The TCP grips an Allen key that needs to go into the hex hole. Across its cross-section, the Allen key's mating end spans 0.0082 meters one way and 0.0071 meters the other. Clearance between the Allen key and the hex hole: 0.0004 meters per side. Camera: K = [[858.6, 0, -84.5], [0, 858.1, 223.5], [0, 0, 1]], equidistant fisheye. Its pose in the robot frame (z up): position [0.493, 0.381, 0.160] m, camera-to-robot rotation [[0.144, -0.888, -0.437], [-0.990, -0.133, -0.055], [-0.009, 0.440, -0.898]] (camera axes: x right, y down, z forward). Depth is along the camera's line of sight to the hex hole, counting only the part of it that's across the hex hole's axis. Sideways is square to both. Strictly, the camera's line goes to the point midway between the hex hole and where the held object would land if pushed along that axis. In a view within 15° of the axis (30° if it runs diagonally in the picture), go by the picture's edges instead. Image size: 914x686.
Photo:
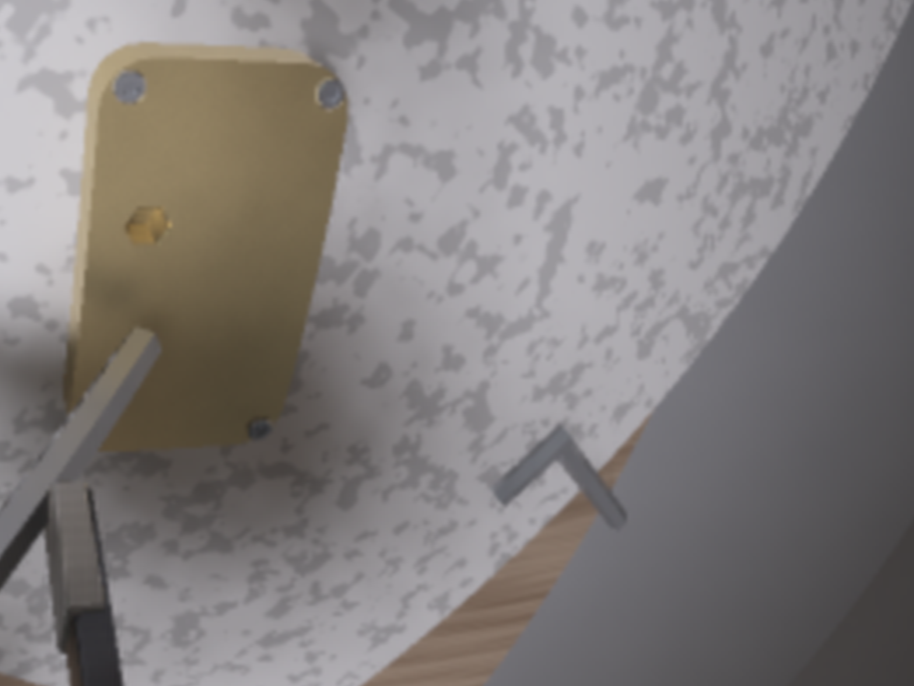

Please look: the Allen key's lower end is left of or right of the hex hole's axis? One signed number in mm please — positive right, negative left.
-10.1
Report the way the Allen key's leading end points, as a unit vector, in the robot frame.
[0.15, -0.53, -0.84]
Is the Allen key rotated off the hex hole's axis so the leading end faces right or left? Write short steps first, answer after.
Leading end at (143,342)
50 mm back along its center line: (29,507)
If it were straight, that would be at (208,519)
The difference has a component of 162.3 px left
At about 6.31 px/mm, that's 162.3 / 6.31 = 25.7 mm
Its back end leans asin(25.7 / 50) = 31° that way, so its leading end points right
Answer: Right
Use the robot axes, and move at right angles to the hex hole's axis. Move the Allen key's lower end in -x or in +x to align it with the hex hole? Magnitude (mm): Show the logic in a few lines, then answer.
Move right ≈ 10.1 mm, along [0.59, -0.81, 0.00]
Move away from the camera ≈ -18.8 mm, along [-0.81, -0.59, 0.00]
x: 10.1 × 0.59 + -18.8 × -0.81 = 21.2 mm
Answer: +x, 21.2 mm
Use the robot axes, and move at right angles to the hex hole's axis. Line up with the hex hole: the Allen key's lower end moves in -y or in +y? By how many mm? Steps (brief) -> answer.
Move right ≈ 10.1 mm, along [0.59, -0.81, 0.00]
Move away from the camera ≈ -18.8 mm, along [-0.81, -0.59, 0.00]
y: 10.1 × -0.81 + -18.8 × -0.59 = 2.9 mm
Answer: +y, 2.9 mm
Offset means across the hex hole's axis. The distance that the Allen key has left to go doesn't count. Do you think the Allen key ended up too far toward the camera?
No
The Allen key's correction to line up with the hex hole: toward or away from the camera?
Toward
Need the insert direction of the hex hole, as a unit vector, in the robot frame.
[0.00, 0.00, -1.00]
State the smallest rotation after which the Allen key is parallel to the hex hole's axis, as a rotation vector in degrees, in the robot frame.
[32, 9, 0]
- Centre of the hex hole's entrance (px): (148,227)
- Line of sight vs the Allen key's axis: 40°
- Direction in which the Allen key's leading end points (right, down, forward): [0.55, -0.43, 0.72]
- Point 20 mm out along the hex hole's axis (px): (173,277)
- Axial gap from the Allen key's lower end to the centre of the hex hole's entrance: 9.0 mm
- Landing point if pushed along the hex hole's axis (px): (134,318)
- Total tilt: 33°
